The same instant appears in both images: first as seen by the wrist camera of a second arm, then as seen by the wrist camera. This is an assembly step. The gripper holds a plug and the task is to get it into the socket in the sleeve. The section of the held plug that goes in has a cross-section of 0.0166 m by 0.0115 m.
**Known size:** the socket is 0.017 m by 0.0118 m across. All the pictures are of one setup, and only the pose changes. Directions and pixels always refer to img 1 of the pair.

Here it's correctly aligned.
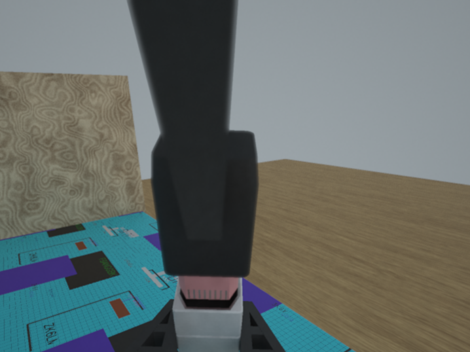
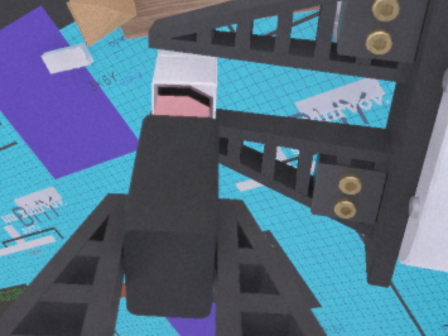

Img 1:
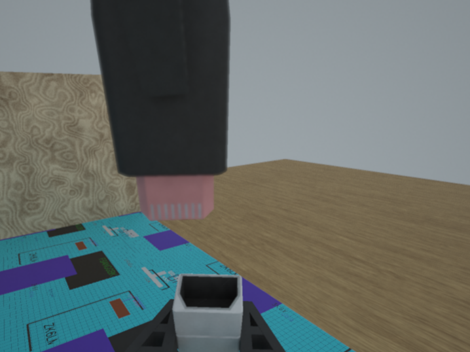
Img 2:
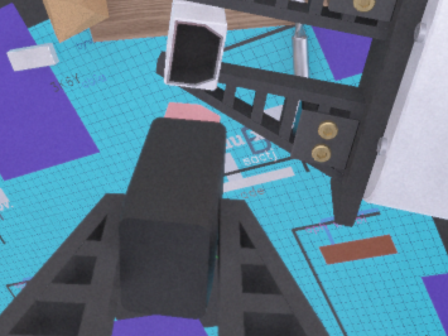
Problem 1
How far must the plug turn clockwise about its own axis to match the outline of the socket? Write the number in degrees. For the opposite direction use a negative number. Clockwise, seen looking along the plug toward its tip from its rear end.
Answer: 7
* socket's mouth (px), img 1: [208, 291]

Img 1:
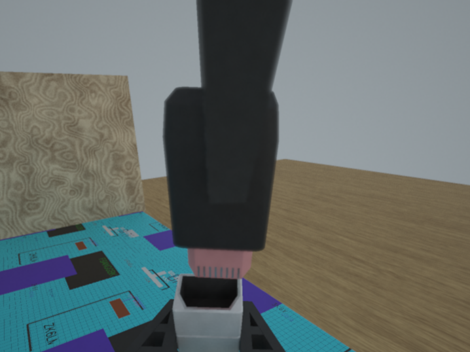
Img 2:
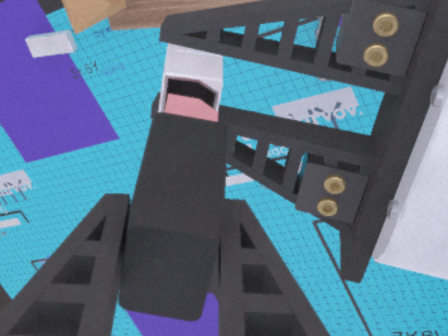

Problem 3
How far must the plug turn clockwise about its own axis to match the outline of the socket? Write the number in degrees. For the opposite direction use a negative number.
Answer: -2
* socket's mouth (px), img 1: [208, 291]
